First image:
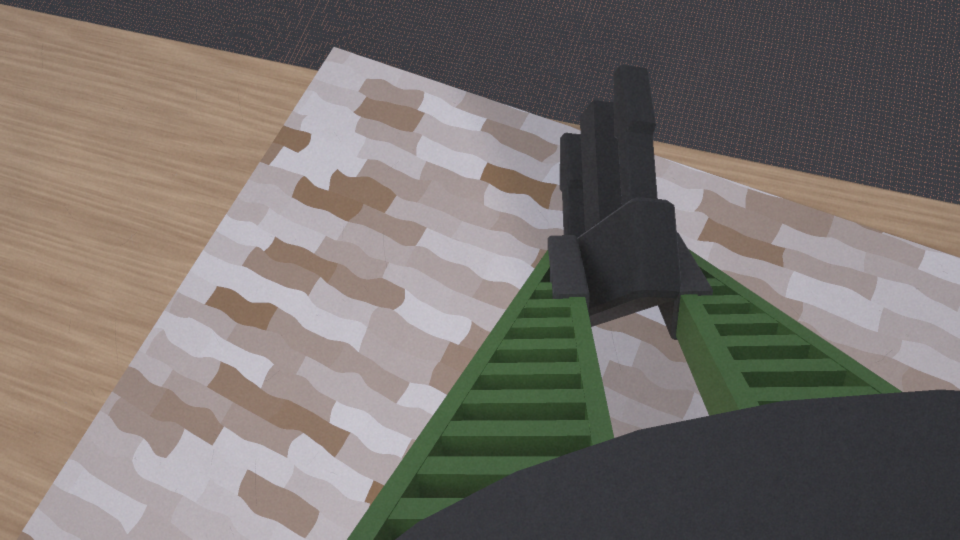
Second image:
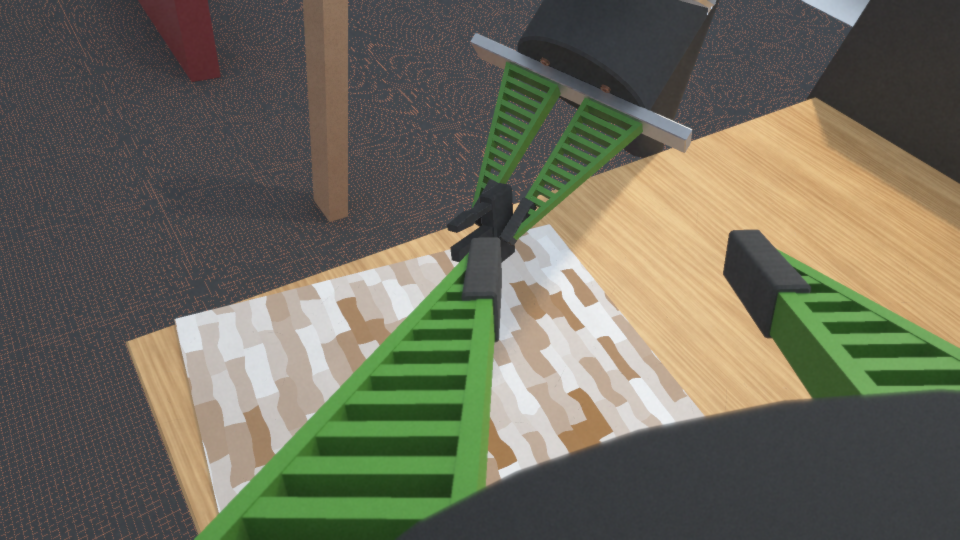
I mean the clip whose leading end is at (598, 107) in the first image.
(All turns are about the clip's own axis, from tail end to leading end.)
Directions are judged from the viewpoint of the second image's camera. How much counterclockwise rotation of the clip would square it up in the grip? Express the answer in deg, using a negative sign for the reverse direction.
-18.5
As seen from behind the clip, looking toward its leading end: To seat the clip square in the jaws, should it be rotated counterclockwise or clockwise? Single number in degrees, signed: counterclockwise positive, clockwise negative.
18.5
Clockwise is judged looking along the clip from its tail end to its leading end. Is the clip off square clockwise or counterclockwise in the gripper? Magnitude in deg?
18.5 degrees clockwise
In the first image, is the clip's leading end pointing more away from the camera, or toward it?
away
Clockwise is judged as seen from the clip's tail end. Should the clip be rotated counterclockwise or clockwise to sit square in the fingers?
counterclockwise
